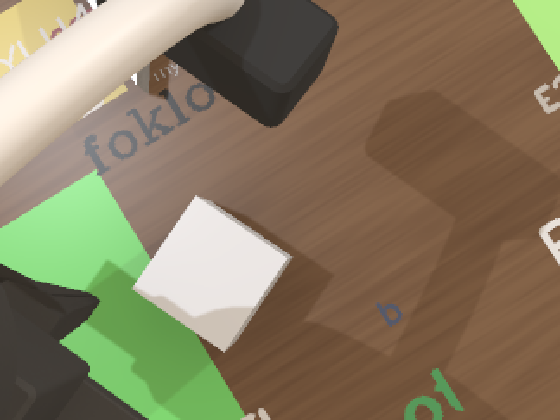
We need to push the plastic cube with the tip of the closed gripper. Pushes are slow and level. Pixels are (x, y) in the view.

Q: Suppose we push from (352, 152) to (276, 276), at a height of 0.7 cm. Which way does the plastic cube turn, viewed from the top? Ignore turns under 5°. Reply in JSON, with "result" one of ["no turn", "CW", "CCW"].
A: {"result": "CW"}
